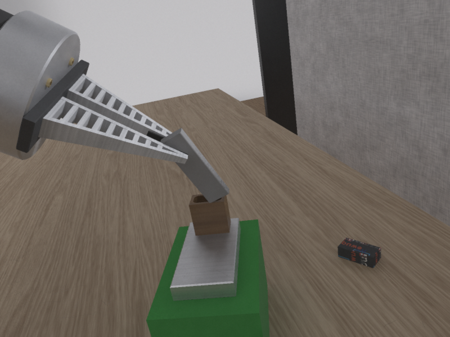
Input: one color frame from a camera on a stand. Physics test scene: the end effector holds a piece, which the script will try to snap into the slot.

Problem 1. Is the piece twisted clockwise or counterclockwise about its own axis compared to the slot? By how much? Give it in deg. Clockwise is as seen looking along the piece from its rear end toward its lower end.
0.0°
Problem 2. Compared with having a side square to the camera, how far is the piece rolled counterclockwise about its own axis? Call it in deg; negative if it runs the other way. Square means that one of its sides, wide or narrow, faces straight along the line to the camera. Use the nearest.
-23.9
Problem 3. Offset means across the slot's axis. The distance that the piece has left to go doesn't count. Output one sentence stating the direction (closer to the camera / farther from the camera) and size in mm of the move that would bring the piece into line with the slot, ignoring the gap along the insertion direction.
Move it 7 mm farther from the camera.
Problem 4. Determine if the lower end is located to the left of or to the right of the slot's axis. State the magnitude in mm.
8 mm right
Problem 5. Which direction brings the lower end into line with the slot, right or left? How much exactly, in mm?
8 mm left
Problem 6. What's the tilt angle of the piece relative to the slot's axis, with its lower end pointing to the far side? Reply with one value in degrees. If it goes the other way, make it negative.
8.2
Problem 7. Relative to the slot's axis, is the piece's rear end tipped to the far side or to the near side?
Near side
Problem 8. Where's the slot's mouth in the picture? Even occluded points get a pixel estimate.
(207, 198)
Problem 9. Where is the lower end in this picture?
(219, 195)
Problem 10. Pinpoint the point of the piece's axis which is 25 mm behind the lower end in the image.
(198, 170)
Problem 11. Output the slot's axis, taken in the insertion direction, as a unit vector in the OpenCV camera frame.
[0.16, 0.91, 0.38]
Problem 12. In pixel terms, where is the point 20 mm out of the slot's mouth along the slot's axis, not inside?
(202, 172)
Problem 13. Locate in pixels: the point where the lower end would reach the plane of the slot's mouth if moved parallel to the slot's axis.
(220, 200)
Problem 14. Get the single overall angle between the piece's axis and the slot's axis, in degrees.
25.7
